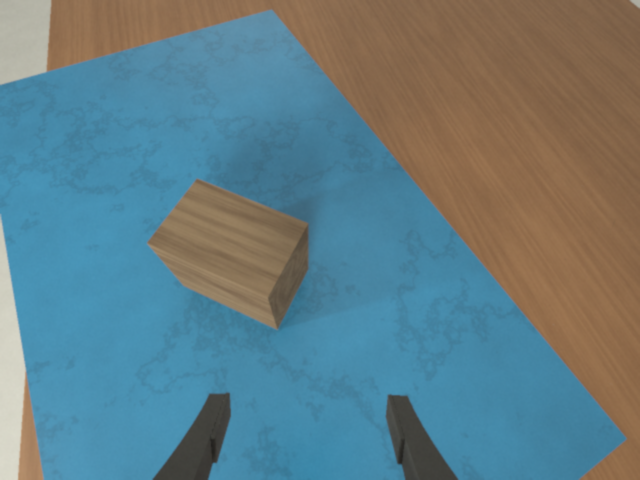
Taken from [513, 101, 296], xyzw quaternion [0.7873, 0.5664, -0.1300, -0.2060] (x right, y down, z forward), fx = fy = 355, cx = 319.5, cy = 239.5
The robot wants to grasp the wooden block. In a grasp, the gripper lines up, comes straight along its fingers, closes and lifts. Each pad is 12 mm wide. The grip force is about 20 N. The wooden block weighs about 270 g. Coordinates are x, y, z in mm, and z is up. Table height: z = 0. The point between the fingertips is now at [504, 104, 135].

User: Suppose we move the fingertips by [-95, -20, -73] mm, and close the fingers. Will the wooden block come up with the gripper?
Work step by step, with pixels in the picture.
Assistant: Open fingertips: [192, 278] and [284, 280]
Their height above the table: 62 mm
Way in: a finger hits the wooden block at [284, 275].
Answer: No
